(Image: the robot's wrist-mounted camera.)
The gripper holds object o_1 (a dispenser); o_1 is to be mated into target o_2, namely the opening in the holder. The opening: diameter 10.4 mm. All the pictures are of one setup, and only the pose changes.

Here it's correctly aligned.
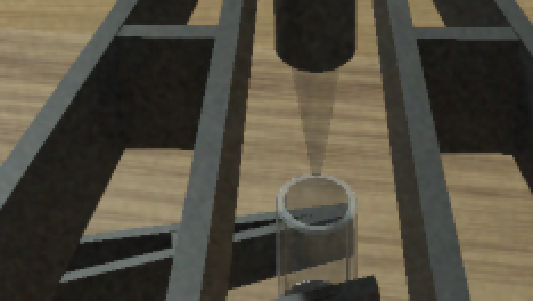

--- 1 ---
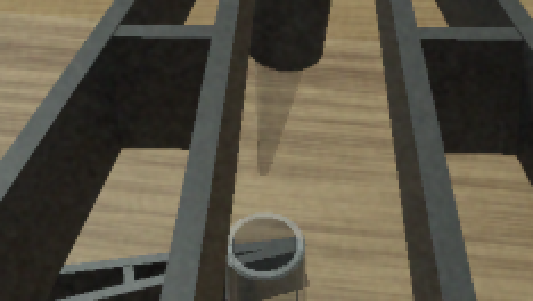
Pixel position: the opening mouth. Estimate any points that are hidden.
x=264, y=243

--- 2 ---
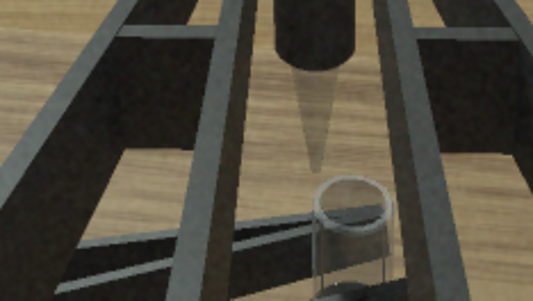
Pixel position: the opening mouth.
x=352, y=202
